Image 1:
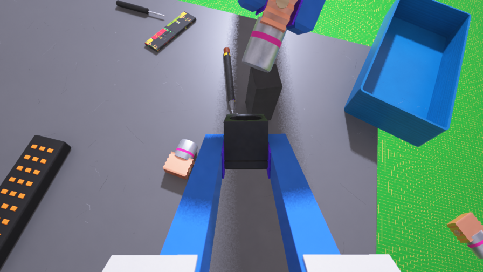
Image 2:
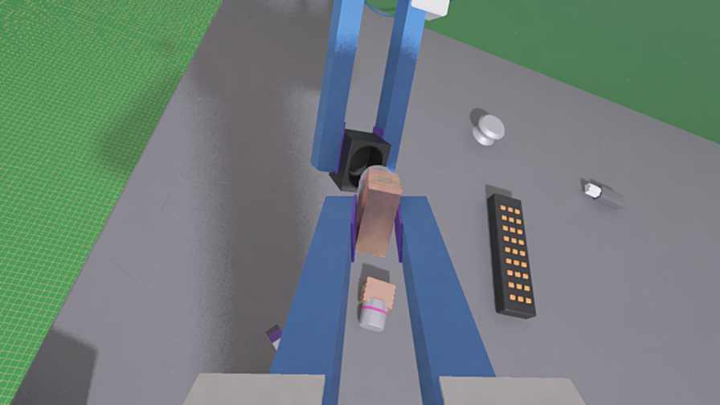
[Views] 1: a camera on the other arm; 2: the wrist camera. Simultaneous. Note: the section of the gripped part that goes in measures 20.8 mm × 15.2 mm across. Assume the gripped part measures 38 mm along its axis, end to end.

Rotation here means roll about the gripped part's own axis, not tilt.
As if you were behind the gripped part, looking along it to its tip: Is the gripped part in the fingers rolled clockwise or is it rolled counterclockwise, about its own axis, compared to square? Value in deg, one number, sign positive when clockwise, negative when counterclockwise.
12
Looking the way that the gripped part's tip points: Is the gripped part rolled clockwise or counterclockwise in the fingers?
Clockwise
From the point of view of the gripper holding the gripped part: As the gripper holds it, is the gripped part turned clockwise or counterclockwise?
Clockwise
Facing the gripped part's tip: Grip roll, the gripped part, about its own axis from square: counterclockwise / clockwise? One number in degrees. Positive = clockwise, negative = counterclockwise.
-12
